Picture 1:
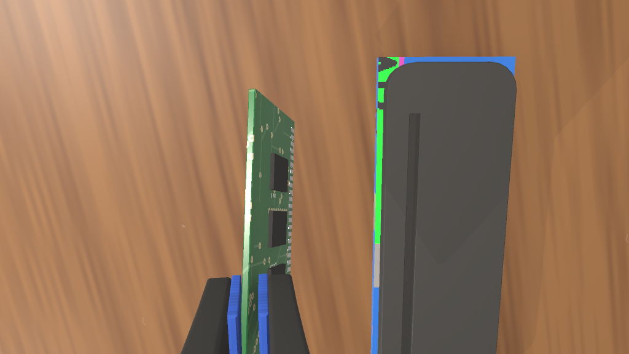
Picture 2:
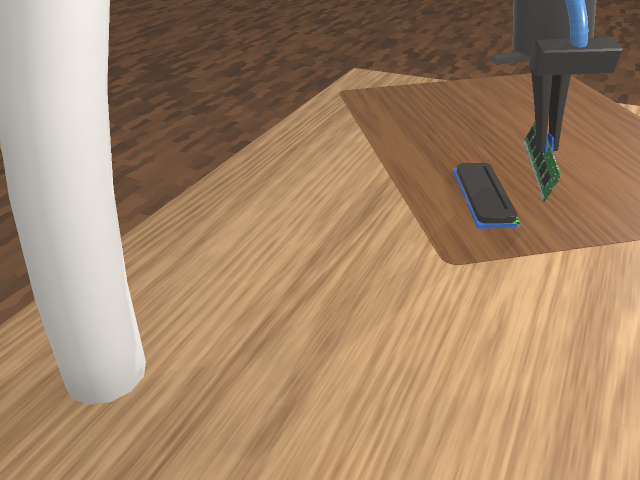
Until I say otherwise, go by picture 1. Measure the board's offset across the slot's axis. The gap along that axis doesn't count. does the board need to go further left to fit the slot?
no
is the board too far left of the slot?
yes
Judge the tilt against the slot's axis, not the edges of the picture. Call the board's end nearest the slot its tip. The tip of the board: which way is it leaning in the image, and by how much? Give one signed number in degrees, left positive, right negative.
-8°
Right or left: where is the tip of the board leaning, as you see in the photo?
right
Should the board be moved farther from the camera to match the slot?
Yes
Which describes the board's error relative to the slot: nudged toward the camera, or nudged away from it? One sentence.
It's nudged toward the camera.
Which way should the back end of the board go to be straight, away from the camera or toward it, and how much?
Away from the camera, 18 degrees.
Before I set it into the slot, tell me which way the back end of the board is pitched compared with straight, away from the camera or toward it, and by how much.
Toward the camera by 18°
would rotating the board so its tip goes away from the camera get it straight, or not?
no
